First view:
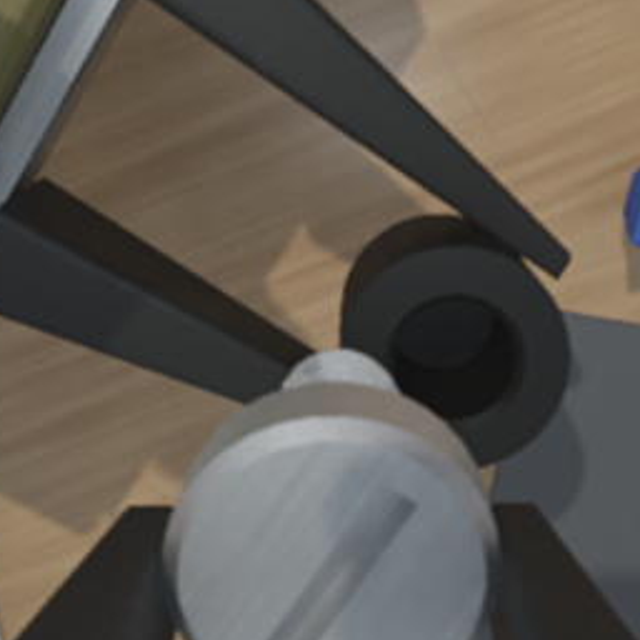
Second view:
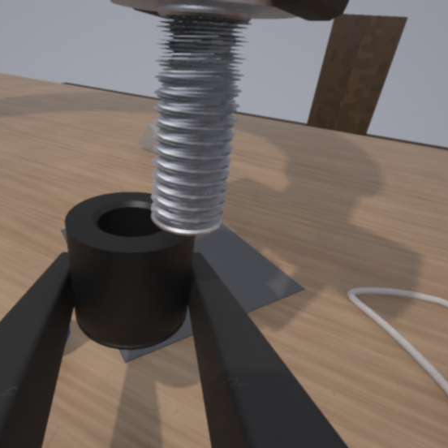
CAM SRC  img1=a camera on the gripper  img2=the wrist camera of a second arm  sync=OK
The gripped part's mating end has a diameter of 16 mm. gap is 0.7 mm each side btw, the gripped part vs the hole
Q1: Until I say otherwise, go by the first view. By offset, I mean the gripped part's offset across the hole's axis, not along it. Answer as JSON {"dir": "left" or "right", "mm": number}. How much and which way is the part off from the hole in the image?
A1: {"dir": "left", "mm": 16}
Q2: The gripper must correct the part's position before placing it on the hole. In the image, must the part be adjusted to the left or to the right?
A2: To the right
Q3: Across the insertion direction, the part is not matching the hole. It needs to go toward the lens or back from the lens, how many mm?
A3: Toward the lens, 2 mm.
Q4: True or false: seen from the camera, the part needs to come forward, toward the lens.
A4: True
